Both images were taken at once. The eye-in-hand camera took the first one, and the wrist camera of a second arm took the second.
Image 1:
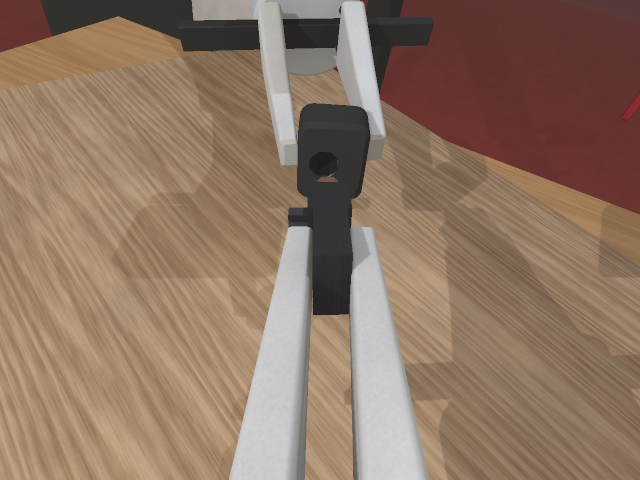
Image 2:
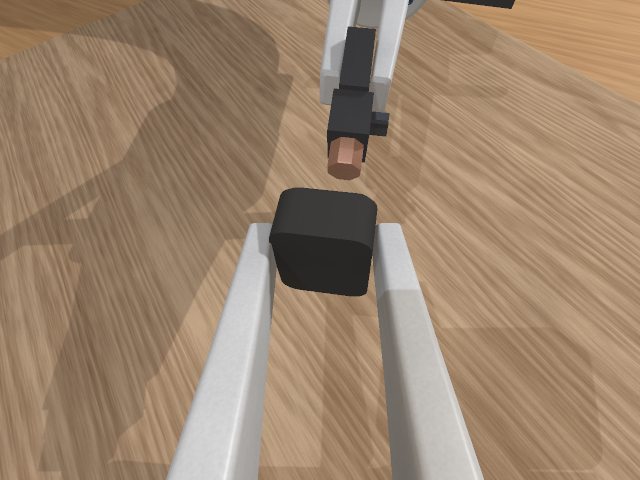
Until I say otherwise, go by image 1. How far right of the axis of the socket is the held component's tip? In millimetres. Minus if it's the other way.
1.4
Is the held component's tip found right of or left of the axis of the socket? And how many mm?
1.4 mm right
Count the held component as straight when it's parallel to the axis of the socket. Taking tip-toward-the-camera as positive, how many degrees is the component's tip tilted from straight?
-9 degrees
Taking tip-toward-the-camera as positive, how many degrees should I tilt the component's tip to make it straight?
9 degrees
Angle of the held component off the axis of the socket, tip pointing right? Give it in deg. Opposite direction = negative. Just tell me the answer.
-1
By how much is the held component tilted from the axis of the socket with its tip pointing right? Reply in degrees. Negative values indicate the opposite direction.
-1
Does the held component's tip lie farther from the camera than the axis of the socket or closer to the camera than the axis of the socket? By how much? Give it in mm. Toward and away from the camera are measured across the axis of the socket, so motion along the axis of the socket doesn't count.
1.8 mm closer
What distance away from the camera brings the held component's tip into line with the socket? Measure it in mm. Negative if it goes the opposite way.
1.8
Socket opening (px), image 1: (324, 164)
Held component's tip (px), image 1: (327, 189)
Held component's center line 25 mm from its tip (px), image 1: (329, 229)
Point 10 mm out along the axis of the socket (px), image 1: (323, 179)
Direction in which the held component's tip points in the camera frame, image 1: [-0.02, -0.60, 0.80]
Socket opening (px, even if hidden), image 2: (340, 222)
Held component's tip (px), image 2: (343, 171)
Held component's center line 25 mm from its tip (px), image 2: (352, 109)
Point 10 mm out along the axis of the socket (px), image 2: (344, 196)
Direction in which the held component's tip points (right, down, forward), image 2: [-0.13, 0.93, -0.34]
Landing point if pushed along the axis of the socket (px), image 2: (335, 218)
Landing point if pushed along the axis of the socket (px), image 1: (327, 160)
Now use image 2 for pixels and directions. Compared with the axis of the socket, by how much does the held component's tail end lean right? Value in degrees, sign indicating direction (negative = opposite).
-2
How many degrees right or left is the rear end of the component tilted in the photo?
2° left.
